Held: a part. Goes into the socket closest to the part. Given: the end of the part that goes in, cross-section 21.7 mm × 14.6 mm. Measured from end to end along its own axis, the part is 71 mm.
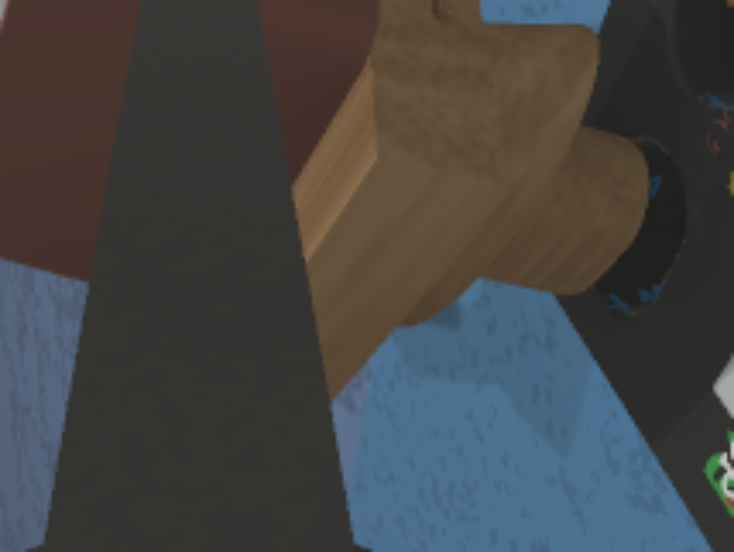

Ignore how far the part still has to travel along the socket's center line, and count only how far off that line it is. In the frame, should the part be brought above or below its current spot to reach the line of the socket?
Below
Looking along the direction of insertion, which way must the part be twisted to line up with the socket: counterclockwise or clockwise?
counterclockwise
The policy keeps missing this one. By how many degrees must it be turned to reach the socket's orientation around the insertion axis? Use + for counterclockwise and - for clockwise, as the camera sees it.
11°
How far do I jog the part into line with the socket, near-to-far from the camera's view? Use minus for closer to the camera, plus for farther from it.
-1.6 mm
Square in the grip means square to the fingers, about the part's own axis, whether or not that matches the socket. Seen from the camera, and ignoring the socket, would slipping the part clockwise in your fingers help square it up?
No
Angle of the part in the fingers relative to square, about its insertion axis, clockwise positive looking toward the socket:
+6°
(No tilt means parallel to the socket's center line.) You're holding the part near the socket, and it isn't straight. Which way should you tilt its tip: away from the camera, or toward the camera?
away
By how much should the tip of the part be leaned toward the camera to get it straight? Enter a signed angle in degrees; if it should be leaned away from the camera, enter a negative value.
-3°
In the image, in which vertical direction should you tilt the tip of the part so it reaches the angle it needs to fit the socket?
Up
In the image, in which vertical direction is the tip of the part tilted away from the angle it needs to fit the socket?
Down
